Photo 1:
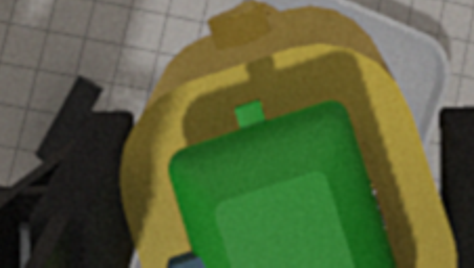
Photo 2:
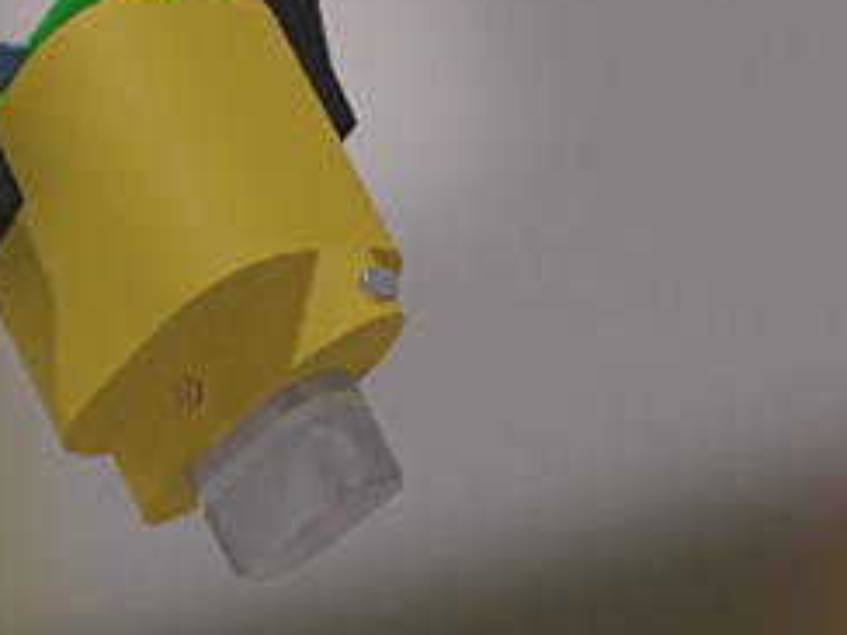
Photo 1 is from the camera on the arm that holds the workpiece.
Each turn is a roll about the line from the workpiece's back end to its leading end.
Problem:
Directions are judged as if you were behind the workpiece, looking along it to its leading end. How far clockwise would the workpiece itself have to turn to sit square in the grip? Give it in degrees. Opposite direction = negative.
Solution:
+17
